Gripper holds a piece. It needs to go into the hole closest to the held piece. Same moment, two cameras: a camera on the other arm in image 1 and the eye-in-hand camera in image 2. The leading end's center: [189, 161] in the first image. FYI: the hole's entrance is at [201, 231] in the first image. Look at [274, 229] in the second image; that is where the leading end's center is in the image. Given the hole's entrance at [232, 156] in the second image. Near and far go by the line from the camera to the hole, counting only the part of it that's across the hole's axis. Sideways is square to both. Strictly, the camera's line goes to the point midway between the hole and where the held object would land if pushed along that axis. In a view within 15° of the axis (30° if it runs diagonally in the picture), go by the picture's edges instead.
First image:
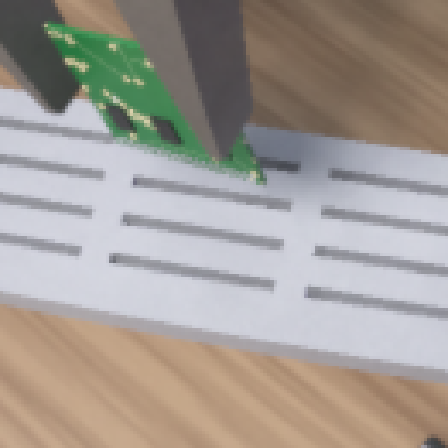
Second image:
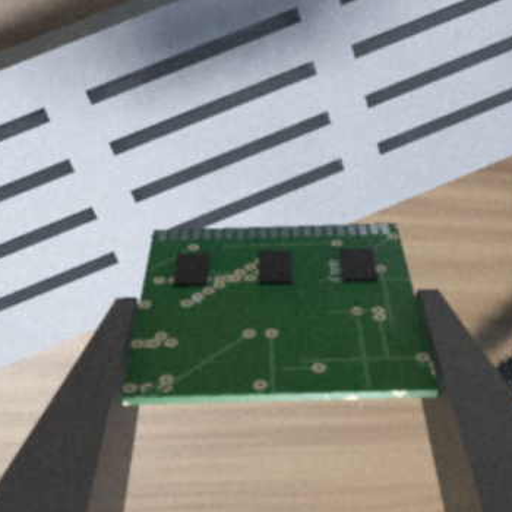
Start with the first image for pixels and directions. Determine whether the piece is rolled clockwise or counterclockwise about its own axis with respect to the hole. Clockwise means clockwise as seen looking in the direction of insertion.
Clockwise
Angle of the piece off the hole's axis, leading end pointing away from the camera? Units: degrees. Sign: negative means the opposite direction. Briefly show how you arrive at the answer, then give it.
If it were straight, the piece would be seen about 31° from end-on
It's seen about 41° from end-on
Its rear end leans 41 - 31 = 10° away from the camera, so its leading end points towards the camera
=> -10
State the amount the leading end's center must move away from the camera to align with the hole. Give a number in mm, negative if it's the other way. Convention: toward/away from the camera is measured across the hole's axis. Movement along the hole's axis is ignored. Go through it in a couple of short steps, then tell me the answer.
The first image: leading end at [189, 161], hole at [201, 231]
The second image: leading end at [274, 229], hole at [232, 156]
Let g be the gap along the axis, d the offset away from the first image's camera, and s the offset to the right in the first image
s ≈ 0.9 mm
In the first image it looks 17.4 mm out along the axis: 0.45 g + 0.89 d = 17.4
In the second image it looks 15.3 mm out along the axis: 0.48 g - 0.84 d - 0.25 s = 15.3
Solving: g = 35.3 mm, d = 1.7 mm
=> -1.7
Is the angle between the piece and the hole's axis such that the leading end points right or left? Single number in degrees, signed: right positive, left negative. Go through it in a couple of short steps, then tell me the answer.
Leading end at [189, 161]
30 mm back along its center line: [146, 85]
If it were straight, that would be at [175, 94]
The difference has a component of 27.1 px left
At about 4.47 px/mm, that's 27.1 / 4.47 = 6.1 mm
Its rear end leans asin(6.1 / 30) = 12° that way, so its leading end points right
=> +12
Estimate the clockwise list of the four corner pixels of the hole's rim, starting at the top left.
[123, 213], [284, 240], [281, 250], [120, 223]
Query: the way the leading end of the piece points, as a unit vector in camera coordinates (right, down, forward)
[0.22, 0.55, 0.81]
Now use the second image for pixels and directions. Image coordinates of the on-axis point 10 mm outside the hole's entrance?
[243, 177]
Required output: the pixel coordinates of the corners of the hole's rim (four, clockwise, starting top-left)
[130, 190], [327, 110], [331, 123], [135, 203]
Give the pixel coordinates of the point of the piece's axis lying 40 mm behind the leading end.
[278, 371]
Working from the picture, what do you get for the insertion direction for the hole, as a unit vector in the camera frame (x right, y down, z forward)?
[-0.26, -0.48, 0.84]
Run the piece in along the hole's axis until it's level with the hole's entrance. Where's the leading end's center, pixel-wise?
[230, 149]
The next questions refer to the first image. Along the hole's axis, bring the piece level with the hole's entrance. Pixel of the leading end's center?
[203, 225]
